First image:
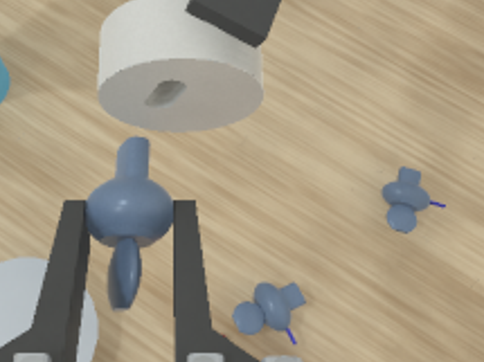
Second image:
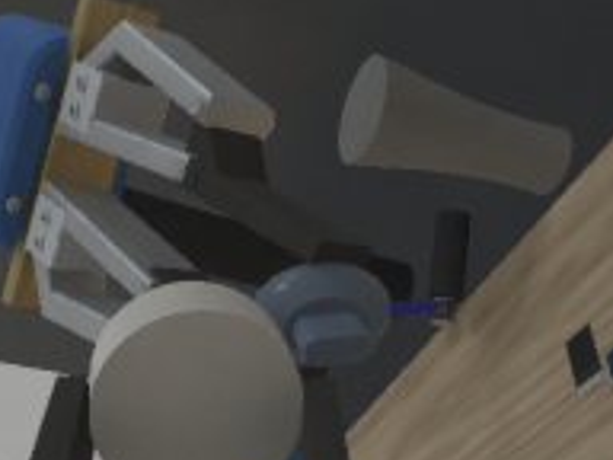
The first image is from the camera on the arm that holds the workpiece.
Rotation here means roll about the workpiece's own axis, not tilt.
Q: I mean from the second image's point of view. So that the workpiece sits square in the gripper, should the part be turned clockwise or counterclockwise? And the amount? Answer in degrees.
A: 22° clockwise
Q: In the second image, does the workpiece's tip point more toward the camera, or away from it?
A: toward
